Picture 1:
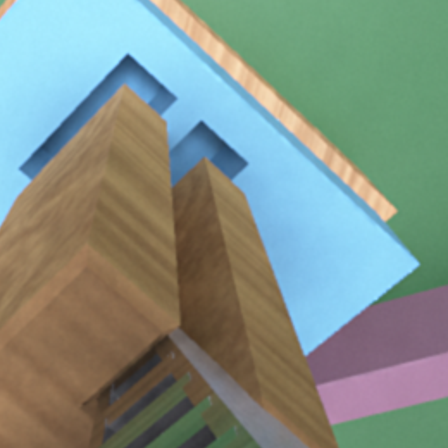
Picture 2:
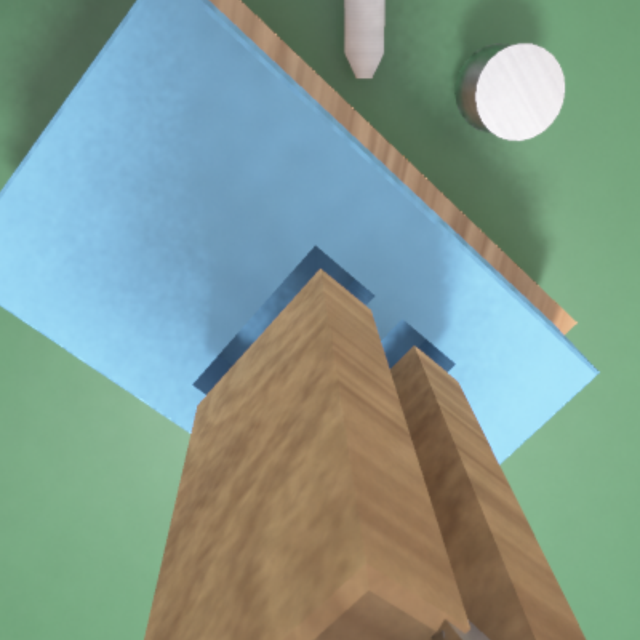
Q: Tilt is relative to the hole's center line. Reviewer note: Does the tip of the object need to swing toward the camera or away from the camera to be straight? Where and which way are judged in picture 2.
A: The tip needs to swing 2° away from the camera.

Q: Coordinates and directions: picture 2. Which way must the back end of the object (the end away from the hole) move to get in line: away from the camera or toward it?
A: Toward it

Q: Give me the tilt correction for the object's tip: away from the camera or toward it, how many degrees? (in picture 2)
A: Away from the camera, 2°

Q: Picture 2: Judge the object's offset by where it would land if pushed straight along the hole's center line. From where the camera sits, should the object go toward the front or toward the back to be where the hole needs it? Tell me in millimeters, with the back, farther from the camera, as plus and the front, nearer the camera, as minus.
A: +1.8 mm
